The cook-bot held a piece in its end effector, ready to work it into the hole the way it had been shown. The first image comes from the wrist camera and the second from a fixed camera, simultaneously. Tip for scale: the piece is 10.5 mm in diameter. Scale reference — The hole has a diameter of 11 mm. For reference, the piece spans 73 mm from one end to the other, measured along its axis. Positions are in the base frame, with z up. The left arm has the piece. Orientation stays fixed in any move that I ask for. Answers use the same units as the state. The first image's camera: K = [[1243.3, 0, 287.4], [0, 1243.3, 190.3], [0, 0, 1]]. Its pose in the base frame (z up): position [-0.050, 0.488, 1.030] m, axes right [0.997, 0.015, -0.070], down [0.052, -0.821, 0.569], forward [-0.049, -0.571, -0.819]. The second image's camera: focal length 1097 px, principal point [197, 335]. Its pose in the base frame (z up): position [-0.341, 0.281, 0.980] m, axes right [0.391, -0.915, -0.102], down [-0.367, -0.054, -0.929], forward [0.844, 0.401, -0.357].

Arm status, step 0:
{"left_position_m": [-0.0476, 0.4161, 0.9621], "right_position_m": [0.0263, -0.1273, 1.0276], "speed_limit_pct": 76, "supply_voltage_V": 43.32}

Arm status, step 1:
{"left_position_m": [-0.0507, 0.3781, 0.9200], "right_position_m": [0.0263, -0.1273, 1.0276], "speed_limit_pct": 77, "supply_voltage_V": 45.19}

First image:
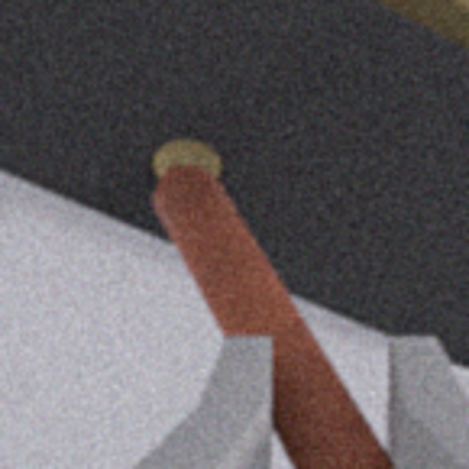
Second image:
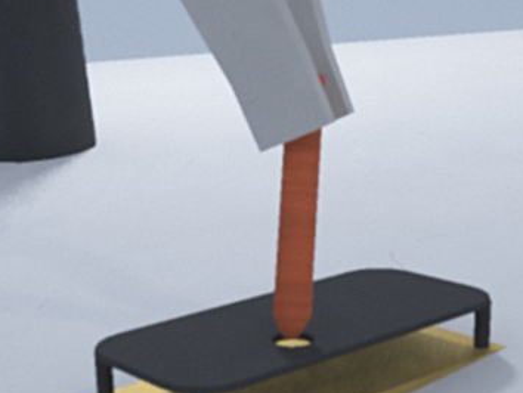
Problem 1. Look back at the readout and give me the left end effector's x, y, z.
[-0.0507, 0.3781, 0.9200]

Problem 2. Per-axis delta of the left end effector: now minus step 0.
[-0.0031, -0.0380, -0.0421]

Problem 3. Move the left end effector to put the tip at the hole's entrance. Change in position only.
[0.0019, 0.0000, -0.0009]

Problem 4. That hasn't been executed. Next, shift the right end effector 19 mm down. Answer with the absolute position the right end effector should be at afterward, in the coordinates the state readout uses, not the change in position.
[0.0263, -0.1273, 1.0086]
